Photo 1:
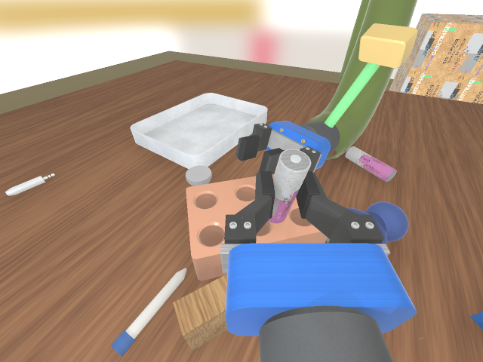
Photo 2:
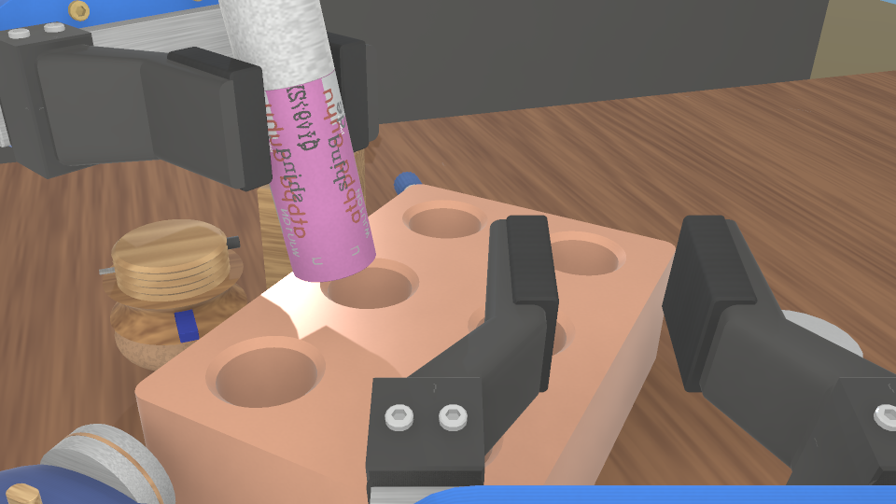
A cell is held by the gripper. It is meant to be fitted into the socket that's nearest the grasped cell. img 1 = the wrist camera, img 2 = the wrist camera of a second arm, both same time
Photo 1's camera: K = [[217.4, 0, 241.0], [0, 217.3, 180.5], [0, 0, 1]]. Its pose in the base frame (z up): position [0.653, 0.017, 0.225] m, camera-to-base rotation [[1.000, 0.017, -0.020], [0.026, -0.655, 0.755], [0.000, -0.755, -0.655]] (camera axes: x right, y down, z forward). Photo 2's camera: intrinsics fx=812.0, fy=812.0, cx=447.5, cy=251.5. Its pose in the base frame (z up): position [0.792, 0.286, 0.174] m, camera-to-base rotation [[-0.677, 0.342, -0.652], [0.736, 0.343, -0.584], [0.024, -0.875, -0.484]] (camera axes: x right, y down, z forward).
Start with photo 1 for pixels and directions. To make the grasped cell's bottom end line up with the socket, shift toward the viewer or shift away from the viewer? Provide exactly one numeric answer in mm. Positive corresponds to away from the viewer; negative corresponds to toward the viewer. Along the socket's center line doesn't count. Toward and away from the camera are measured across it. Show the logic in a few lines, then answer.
Photo 1: lower end at [274, 213], socket at [258, 224]
Photo 2: lower end at [335, 263], socket at [369, 282]
Let g be the gap along the axis, d the offset away from photo 1's camera, and s the offset to the right in photo 1
s ≈ 13.5 mm
In photo 1 it looks 11.3 mm out along the axis: 0.62 g + 0.79 d - 0.04 s = 11.3
In photo 2 it looks 4.9 mm out along the axis: 0.86 g - 0.43 d - 0.28 s = 4.9
Solving: g = 12.6 mm, d = 5.1 mm
Final answer: -5.1
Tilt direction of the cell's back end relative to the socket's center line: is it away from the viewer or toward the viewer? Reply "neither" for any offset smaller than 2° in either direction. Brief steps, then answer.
Lower end at [274, 213]
50 mm back along its center line: [288, 178]
If it were straight, that would be at [281, 169]
The difference has a component of 7.0 px toward the viewer
At about 0.84 px/mm, that's 7.0 / 0.84 = 8.3 mm
Its back end leans asin(8.3 / 50) = 10° that way, so its lower end points away from the viewer
Final answer: toward
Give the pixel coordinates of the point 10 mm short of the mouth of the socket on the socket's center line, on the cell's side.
[259, 217]
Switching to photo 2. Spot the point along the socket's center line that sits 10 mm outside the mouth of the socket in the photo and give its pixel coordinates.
[369, 249]
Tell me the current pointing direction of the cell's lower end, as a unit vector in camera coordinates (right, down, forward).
[0.16, 0.89, 0.42]
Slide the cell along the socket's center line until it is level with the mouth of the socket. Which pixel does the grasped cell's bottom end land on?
[337, 306]
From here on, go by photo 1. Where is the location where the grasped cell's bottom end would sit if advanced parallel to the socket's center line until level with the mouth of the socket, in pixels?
[273, 222]
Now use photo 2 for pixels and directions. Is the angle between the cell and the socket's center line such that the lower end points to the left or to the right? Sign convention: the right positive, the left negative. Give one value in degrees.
10
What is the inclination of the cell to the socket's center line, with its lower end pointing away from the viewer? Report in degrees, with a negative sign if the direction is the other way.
-5
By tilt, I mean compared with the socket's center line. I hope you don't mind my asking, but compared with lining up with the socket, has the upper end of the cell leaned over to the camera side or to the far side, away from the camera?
Far side
